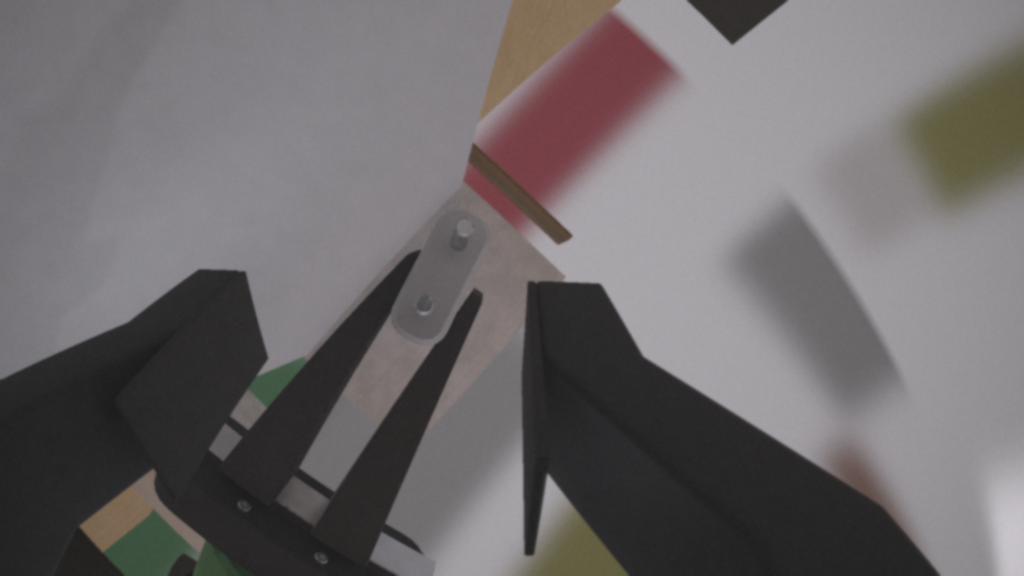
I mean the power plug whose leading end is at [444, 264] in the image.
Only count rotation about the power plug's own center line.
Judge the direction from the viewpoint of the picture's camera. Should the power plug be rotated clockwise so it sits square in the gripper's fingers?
Yes
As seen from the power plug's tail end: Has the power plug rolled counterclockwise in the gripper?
No
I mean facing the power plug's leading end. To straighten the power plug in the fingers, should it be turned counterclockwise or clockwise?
Clockwise
